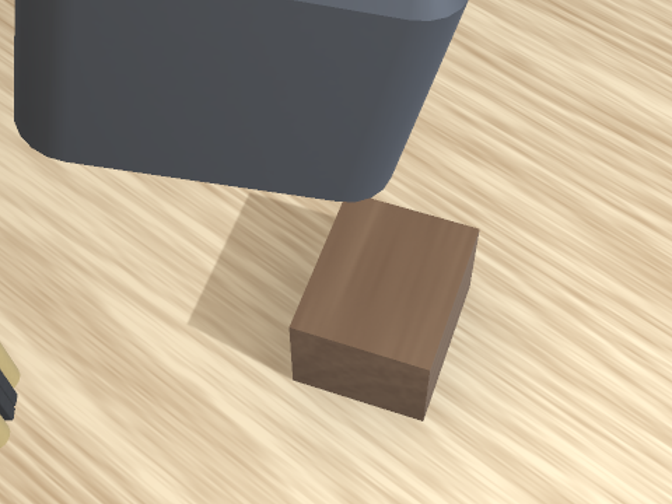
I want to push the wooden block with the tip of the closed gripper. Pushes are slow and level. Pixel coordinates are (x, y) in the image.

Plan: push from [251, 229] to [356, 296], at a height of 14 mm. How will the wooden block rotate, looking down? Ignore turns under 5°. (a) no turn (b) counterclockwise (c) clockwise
a
